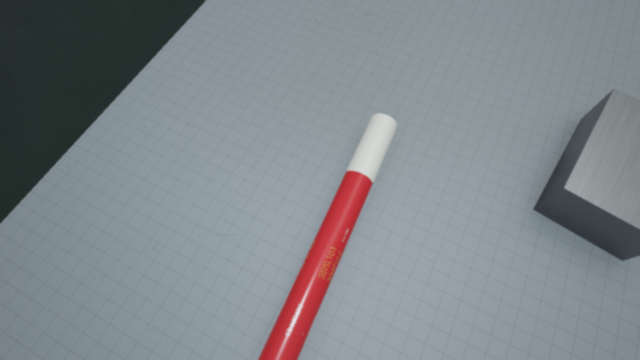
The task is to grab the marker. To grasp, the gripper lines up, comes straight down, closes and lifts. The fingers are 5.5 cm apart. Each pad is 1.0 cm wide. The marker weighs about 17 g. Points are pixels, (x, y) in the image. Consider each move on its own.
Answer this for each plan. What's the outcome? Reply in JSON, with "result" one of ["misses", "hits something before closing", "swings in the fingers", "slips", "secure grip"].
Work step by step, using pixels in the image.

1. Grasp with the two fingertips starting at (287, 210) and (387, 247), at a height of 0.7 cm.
Way in: clear.
The fingers overlap it by 0.9 cm from their tips.
Width at the pads: 1.5 cm
Once gripped, the pads press on it head-on.
Weight: about 17 g
Center of mass: (337, 226), 0.1 cm horizontally from the middle of where it's gripped
The pads can hold that.
Answer: {"result": "secure grip"}

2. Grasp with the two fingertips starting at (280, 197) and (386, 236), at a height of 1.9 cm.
Way in: clear.
Between the pads: nothing. They close 0.3 cm short of it.
Answer: {"result": "misses"}
